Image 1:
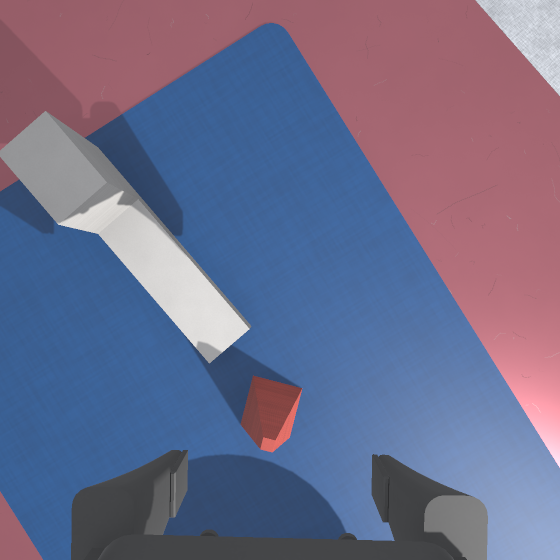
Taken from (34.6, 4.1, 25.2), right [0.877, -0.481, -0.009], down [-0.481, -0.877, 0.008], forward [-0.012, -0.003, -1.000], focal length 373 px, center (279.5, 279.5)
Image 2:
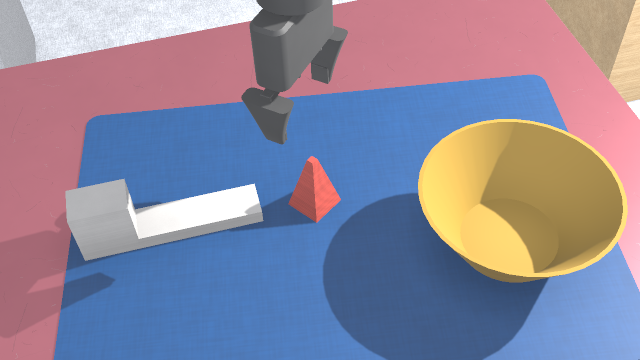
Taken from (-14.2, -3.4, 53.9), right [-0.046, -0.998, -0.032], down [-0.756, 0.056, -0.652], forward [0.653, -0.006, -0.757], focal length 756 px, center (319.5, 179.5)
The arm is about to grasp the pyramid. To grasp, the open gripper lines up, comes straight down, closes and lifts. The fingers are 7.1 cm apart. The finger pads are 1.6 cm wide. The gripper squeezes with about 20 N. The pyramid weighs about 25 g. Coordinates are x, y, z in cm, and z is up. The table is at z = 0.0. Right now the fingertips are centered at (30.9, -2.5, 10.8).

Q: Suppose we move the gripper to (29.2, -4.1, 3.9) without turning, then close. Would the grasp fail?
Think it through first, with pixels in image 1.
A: Open fingertips: (207, 445) and (330, 447)
Their height above the table: 3.9 cm
Way in: clear.
The fingers overlap it by 1.9 cm from their tips.
Width at the pads: 1.6 cm
Once gripped, the pads press on it about 15° from head-on.
Weight: about 25 g
Center of mass: (270, 416), 0.5 cm horizontally from the middle of where it's gripped
The pads can hold that.
Answer: No.
